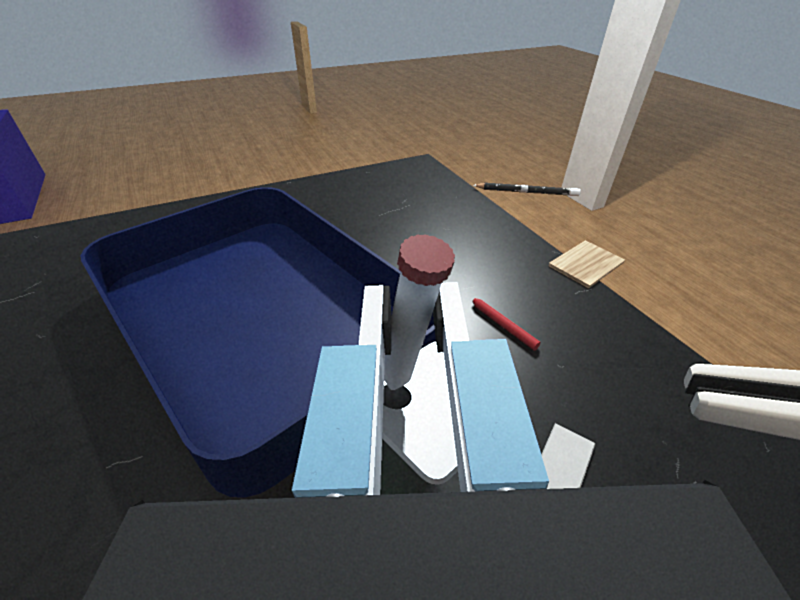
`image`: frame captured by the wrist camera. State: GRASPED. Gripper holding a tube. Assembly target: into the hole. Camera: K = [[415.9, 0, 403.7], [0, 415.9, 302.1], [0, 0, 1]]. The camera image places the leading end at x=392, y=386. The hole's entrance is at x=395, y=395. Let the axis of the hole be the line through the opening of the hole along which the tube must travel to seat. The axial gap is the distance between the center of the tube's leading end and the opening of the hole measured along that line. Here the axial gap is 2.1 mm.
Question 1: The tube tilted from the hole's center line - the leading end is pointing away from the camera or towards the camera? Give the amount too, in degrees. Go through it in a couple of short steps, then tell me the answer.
Leading end at x=392, y=386
50 mm back along its center line: x=409, y=321
If it were straight, that would be at x=406, y=301
The difference has a component of 16.6 px towards the camera
At about 1.48 px/mm, that's 16.6 / 1.48 = 11.2 mm
Its back end leans asin(11.2 / 50) = 13° that way, so its leading end points away from the camera
Final answer: 13 deg away
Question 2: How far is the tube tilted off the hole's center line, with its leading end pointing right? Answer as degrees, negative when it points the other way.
-3
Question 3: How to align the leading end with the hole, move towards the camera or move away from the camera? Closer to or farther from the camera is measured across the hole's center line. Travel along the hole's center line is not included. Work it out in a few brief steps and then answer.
Leading end at x=392, y=386, hole at x=395, y=395
Gap along the axis ≈ 2.1 mm
Pushed straight in, it lands at x=392, y=389
Its miss has a component of 5.3 px away from the camera
Scale that way ≈ 1.58 px/mm
Offset = 5.3 / 1.58 = 3.4 mm
Final answer: Towards
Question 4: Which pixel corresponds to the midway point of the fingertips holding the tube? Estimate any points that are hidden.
x=411, y=301
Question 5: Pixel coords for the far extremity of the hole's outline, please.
x=397, y=383
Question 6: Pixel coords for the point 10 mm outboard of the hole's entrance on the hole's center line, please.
x=397, y=380
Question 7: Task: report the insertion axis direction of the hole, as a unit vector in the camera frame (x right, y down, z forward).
[-0.13, 0.81, 0.57]
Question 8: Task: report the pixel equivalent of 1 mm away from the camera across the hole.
1.6
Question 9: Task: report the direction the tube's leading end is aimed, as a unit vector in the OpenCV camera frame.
[-0.15, 0.65, 0.74]
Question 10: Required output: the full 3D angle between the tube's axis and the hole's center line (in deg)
13
